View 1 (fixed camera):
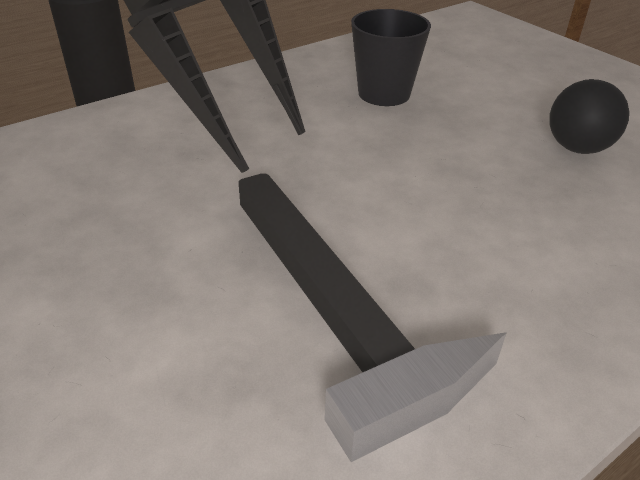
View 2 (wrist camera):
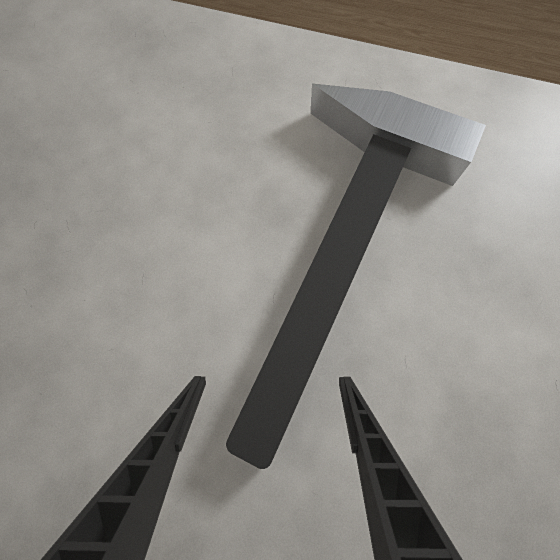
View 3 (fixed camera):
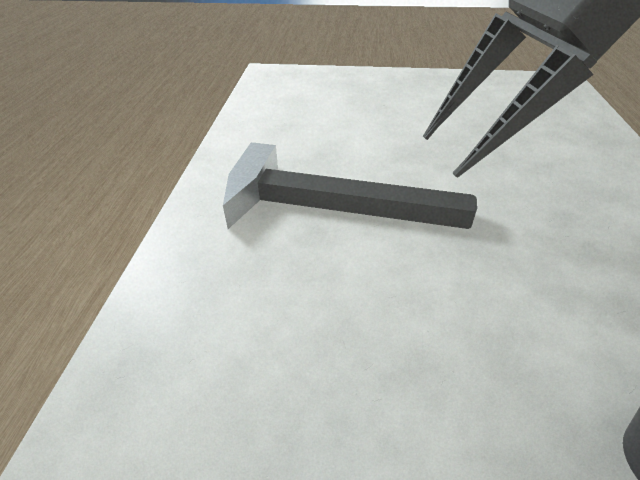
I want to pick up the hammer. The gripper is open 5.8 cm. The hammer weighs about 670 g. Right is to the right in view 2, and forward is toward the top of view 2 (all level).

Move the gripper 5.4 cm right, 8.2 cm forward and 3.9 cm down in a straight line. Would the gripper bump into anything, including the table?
No
